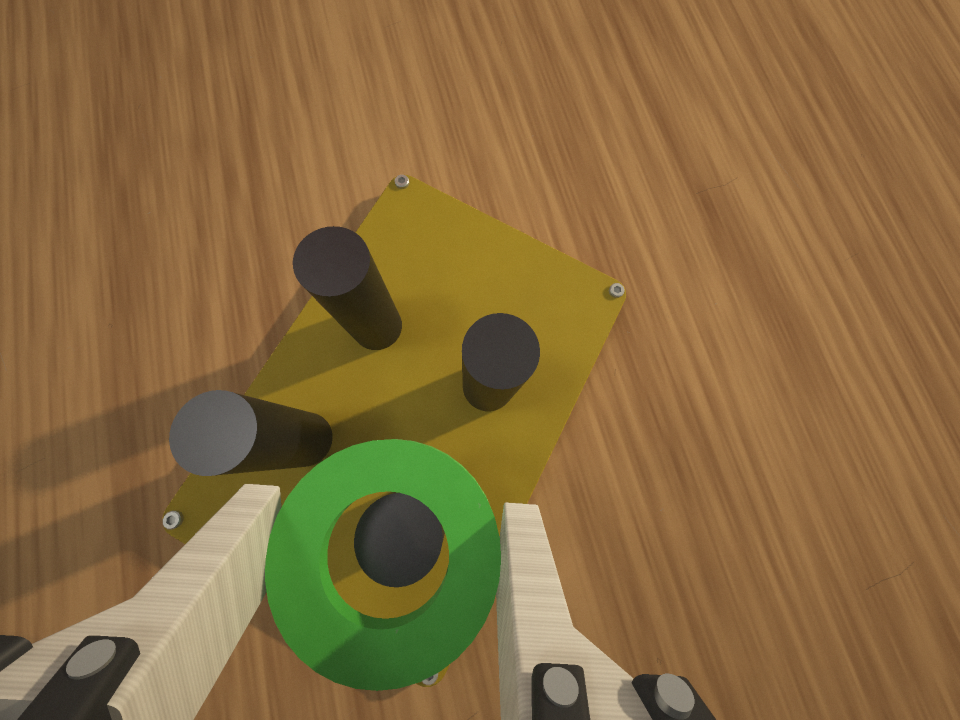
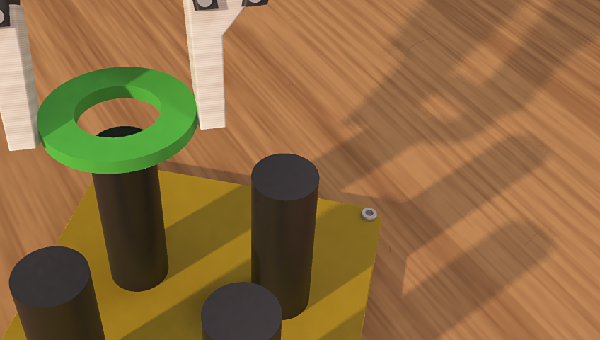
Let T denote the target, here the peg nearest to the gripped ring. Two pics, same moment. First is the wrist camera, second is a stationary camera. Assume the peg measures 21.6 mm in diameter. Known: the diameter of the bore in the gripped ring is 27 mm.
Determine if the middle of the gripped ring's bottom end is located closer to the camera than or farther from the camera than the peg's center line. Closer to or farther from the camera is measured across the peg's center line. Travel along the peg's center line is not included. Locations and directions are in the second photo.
farther
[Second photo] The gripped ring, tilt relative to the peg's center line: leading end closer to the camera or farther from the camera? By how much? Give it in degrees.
3 degrees closer
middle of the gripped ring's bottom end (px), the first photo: (389,551)
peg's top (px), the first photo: (398,539)
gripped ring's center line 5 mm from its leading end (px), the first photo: (384,558)
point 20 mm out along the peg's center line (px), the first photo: (382,560)
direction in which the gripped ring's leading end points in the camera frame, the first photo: [-0.04, 0.18, 0.98]
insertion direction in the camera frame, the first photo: [-0.04, 0.22, 0.97]
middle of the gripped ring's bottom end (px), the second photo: (119,123)
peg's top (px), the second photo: (121,147)
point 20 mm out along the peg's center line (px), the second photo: (114,98)
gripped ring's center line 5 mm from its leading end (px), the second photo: (117,110)
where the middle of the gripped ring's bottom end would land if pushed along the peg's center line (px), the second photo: (123,145)
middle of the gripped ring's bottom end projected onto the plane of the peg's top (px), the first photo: (395,542)
